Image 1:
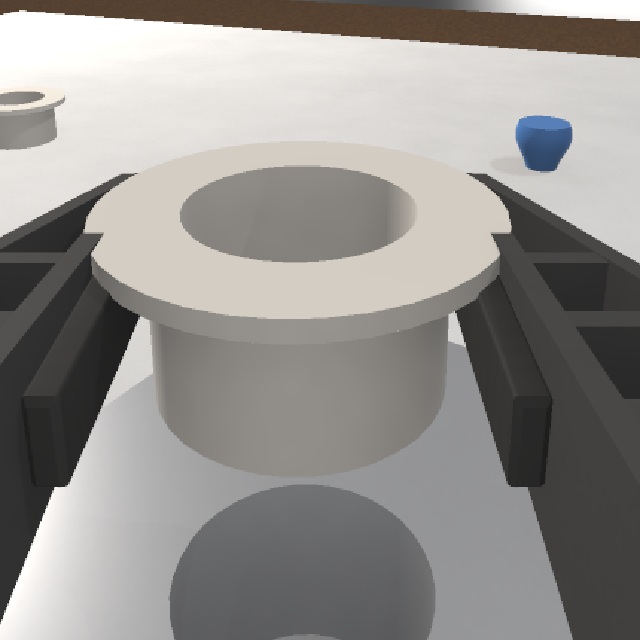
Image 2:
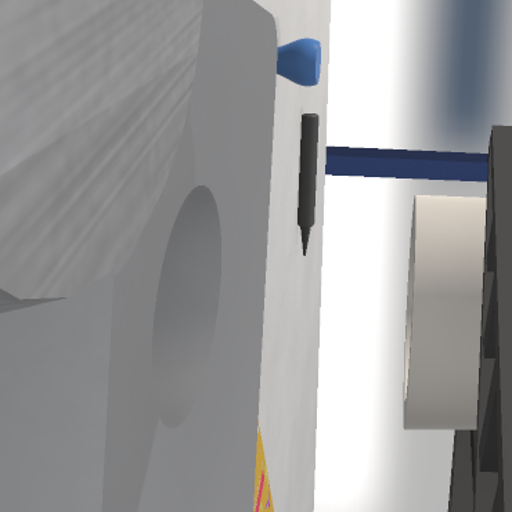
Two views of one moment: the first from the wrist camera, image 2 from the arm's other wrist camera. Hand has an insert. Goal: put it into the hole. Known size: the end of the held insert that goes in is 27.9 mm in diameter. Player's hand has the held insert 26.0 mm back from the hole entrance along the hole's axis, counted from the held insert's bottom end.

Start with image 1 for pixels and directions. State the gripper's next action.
It's lined up and straight, so guide it straight in.

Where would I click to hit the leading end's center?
(300, 371)

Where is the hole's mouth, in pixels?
(302, 582)

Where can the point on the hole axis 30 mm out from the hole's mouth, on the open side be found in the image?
(300, 335)

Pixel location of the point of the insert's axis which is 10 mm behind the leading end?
(300, 279)

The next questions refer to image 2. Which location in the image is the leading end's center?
(409, 307)

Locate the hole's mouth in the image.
(192, 301)

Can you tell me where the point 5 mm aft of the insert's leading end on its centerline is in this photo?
(449, 308)

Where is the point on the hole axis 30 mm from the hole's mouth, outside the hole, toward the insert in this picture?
(441, 307)

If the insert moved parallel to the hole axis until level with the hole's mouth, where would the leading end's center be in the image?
(192, 302)

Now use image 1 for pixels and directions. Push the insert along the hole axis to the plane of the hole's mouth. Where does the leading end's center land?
(303, 583)

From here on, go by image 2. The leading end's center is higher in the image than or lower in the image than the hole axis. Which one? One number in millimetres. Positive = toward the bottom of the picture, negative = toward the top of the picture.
0.0
